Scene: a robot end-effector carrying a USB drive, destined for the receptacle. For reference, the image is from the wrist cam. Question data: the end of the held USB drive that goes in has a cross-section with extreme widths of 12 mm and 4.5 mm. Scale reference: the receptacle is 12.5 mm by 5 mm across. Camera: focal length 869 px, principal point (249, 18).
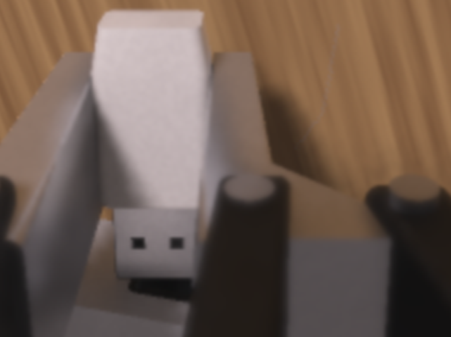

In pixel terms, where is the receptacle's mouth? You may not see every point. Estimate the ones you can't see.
(180, 286)
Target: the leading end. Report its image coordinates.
(160, 270)
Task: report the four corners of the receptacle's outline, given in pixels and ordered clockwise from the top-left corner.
(142, 269), (226, 285), (221, 305), (133, 288)
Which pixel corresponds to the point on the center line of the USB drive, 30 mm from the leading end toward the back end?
(153, 69)
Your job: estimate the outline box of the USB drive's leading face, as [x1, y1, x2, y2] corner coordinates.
[115, 261, 203, 279]
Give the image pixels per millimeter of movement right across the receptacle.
7.1
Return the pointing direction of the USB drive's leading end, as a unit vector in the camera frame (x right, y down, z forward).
[0.00, 0.96, 0.27]
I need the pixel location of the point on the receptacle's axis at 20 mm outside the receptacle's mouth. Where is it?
(196, 158)
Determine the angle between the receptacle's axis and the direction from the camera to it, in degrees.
56°
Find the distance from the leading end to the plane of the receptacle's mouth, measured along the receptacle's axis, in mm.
2.2 mm
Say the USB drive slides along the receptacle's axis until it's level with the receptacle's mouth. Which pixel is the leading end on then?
(159, 284)
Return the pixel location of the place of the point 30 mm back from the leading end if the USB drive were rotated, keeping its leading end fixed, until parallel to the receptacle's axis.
(183, 71)
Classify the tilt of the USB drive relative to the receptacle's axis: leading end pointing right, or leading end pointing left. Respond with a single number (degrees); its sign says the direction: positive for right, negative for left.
7
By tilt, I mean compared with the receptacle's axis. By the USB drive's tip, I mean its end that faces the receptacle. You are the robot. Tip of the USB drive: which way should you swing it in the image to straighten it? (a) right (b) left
b
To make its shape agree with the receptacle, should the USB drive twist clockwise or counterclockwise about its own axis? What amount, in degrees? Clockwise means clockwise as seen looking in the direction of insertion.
clockwise, 7°
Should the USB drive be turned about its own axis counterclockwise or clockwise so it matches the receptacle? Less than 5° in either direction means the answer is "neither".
clockwise
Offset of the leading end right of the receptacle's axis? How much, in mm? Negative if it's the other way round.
-3.1
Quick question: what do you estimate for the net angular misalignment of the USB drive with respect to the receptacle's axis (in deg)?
7°
